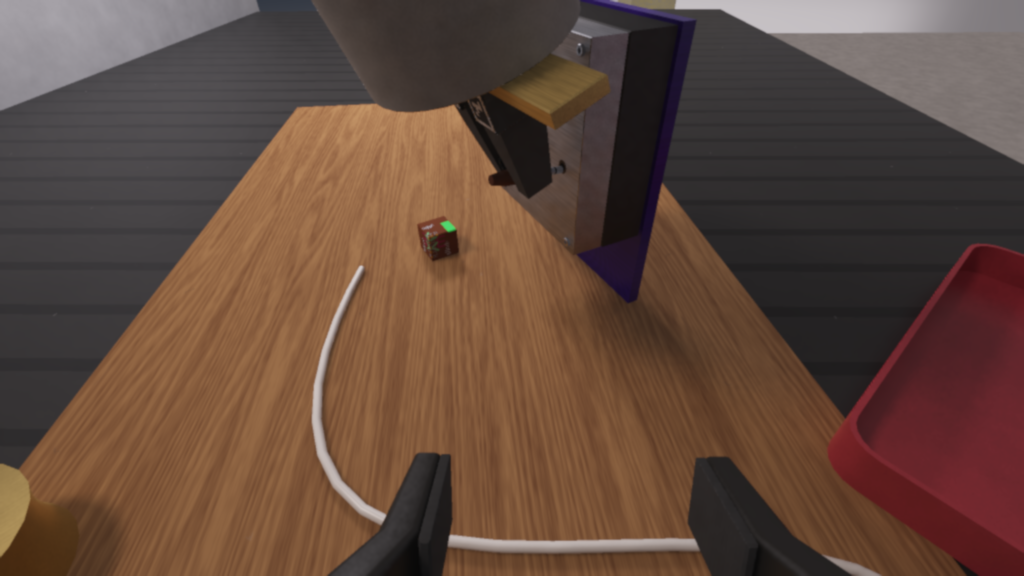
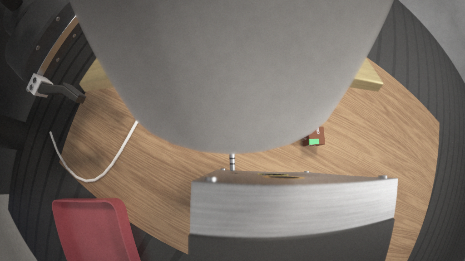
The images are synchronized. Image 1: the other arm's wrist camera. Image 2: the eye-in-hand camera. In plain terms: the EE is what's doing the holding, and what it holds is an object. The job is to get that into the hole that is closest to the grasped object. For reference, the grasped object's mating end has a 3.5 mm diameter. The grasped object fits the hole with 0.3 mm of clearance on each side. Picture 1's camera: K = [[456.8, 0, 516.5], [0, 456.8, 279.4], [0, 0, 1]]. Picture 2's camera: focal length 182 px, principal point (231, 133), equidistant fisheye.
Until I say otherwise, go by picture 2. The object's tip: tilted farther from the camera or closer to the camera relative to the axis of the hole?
farther

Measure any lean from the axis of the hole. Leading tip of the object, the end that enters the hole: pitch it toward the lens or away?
Toward the lens

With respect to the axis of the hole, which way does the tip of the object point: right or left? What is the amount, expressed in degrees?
right, 5°

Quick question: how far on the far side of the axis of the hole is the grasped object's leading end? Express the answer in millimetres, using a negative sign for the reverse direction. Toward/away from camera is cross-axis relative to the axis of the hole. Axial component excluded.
+0.5

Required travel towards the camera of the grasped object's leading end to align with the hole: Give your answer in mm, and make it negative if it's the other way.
+0.5

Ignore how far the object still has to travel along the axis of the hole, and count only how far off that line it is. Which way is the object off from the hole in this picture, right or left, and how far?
Left, 1.5 mm

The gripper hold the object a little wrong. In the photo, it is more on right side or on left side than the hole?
Left side
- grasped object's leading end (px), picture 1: (561, 169)
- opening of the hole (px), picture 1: (562, 166)
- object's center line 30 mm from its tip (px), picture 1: (509, 177)
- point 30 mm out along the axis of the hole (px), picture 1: (507, 180)
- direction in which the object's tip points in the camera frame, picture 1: [0.84, -0.24, 0.49]
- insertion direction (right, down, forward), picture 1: [0.89, -0.30, 0.35]
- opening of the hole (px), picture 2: (234, 173)
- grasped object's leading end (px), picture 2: (232, 170)
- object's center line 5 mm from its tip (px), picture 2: (232, 163)
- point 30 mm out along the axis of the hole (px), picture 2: (237, 126)
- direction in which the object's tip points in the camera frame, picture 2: [0.03, 1.00, -0.03]
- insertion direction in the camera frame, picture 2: [-0.05, 0.99, -0.16]
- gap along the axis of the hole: 1.3 mm
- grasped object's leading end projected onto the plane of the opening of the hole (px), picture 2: (232, 172)
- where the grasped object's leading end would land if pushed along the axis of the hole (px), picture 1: (564, 169)

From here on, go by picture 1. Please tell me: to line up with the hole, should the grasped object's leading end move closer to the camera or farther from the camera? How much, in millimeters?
farther, 1.0 mm
